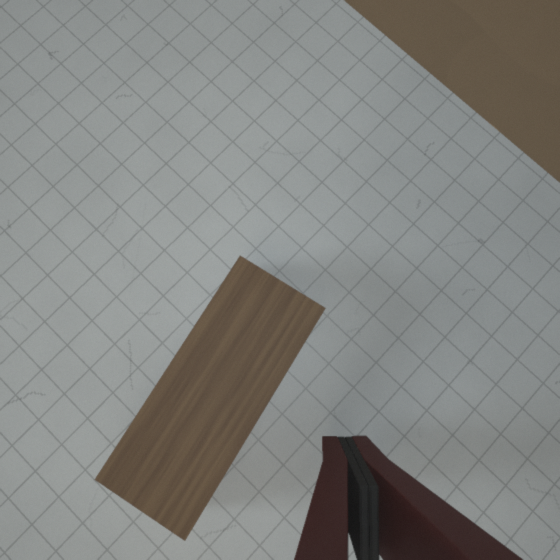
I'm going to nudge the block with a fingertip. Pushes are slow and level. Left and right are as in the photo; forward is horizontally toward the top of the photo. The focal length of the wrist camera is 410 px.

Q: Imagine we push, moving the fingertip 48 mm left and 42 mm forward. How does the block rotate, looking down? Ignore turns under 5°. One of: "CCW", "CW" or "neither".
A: CCW

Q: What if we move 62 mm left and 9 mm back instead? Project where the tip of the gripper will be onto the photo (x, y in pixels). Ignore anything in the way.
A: (155, 498)

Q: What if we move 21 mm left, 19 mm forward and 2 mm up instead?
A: (281, 410)

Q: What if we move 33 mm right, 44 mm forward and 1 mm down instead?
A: (436, 333)
